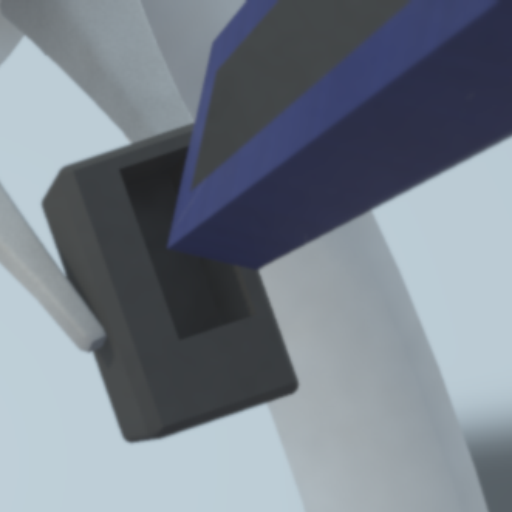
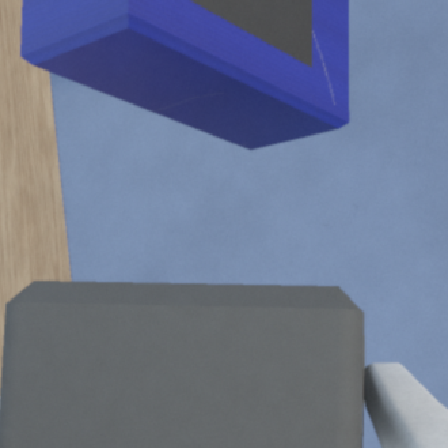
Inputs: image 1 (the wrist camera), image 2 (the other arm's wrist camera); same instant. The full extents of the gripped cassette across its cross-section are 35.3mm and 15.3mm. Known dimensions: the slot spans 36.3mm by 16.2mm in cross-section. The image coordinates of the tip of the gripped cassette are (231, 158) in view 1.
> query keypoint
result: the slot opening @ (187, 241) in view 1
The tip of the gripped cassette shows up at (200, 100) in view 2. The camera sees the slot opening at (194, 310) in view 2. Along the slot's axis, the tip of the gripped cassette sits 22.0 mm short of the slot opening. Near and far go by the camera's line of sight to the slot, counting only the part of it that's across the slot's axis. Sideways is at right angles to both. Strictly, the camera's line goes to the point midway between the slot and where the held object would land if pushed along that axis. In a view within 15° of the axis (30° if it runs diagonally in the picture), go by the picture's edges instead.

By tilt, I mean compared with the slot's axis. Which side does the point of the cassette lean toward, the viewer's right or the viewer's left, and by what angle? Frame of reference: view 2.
The viewer's right, 2°
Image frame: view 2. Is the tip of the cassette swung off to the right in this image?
Yes.
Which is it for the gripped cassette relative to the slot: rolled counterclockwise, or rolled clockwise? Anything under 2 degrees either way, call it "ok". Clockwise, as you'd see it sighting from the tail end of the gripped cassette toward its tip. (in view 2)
Clockwise
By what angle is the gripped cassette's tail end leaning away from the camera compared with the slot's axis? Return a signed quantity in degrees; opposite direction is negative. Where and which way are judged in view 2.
1
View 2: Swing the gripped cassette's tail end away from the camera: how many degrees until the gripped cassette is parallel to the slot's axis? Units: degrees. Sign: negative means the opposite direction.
-1
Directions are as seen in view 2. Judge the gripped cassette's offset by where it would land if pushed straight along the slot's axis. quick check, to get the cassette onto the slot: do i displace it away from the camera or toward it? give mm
away from the camera, 6.6 mm
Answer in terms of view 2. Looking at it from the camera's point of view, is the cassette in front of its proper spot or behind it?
front
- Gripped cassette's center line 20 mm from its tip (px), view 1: (316, 86)
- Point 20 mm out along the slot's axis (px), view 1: (243, 198)
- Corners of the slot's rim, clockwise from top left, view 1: (118, 169), (195, 143), (256, 314), (179, 340)
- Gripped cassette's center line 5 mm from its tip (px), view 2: (201, 55)
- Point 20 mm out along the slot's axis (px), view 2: (202, 137)
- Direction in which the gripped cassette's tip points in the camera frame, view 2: [0.00, 0.99, -0.11]
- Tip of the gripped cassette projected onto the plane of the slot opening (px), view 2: (191, 303)
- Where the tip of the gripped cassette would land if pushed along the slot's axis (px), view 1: (171, 212)
